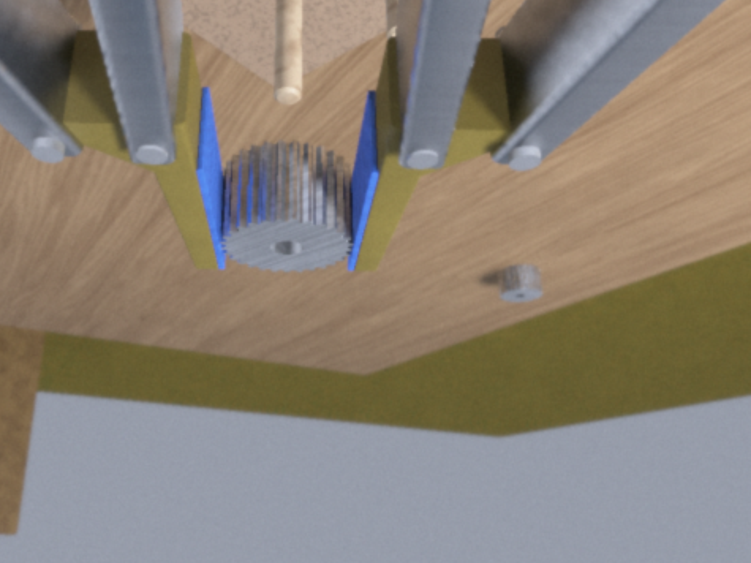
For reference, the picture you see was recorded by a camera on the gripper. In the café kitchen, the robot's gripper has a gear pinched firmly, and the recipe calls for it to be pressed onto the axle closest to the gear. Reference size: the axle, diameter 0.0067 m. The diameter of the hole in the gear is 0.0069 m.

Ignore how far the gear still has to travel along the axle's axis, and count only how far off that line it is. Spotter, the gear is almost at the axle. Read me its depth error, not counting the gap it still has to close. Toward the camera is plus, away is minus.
+10 mm
